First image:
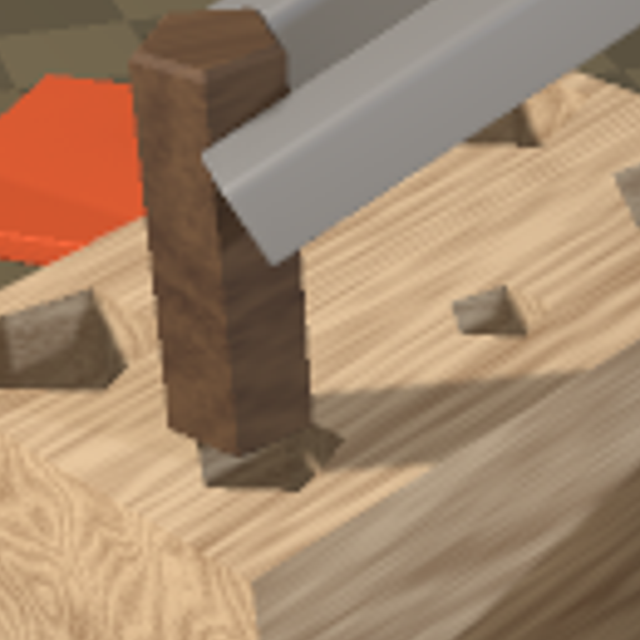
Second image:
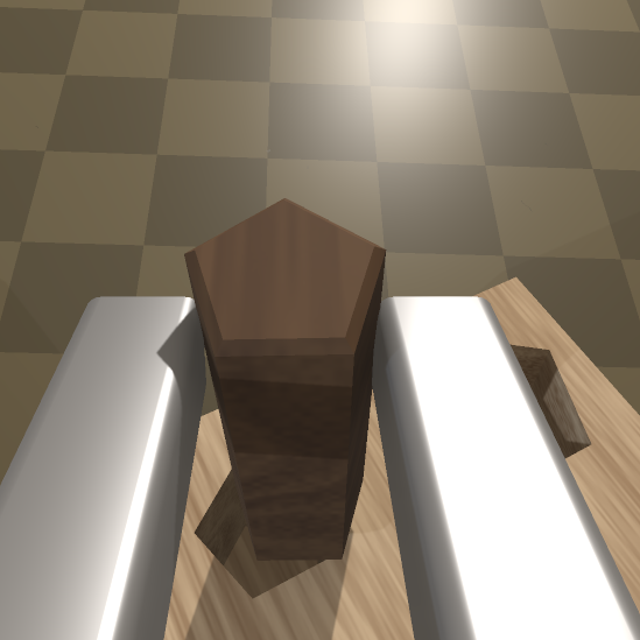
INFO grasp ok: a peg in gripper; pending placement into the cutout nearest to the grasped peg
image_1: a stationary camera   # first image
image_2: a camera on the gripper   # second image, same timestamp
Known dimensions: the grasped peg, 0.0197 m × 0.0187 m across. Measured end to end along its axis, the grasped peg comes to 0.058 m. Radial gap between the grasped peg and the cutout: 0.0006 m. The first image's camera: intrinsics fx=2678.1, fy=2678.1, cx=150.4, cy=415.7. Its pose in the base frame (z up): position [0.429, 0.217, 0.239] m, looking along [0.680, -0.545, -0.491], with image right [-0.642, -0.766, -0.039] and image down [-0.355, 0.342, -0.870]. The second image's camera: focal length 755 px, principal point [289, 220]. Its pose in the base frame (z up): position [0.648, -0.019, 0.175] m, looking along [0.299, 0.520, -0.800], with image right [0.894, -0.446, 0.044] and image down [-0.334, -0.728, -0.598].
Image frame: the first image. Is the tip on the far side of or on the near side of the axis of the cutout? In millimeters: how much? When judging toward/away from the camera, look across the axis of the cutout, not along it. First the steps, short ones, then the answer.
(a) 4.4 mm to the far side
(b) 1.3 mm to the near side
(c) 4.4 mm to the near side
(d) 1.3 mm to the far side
The first image: tip at [242, 419], cutout at [265, 451]
The second image: tip at [299, 504], cutout at [266, 521]
Let g be the gap along the axis, d the offset away from the first image's camera, and s the offset to the right in the first image
s ≈ -2.6 mm
In the first image it looks 4.7 mm out along the axis: 0.83 g + 0.56 d = 4.7
In the second image it looks 5.0 mm across the axis (right is positive): 0.96 d - 0.29 s = 5.0
Solving: g = 2.7 mm, d = 4.4 mm
Answer: a
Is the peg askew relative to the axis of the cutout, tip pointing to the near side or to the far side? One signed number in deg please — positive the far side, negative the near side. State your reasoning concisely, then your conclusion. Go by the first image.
Tip at [242, 419]
50 mm back along its center line: [213, 95]
If it were straight, that would be at [202, 91]
The difference has a component of 4.7 px to the near side
At about 3.56 px/mm, that's 4.7 / 3.56 = 1.3 mm
Its back end leans asin(1.3 / 50) = 1° that way, so its tip points to the far side
Answer: 1
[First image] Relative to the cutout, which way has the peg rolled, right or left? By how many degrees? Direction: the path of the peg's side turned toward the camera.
27° left
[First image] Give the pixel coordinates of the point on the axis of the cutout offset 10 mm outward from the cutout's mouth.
[258, 389]
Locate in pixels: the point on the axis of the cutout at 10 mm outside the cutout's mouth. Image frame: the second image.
[265, 495]
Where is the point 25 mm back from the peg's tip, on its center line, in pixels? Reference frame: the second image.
[294, 430]
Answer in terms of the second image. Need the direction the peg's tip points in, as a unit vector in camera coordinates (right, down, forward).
[0.03, 0.66, 0.75]
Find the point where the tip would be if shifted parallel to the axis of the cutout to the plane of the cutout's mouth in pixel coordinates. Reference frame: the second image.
[298, 510]
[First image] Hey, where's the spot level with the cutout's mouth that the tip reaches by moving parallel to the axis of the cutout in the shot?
[244, 435]
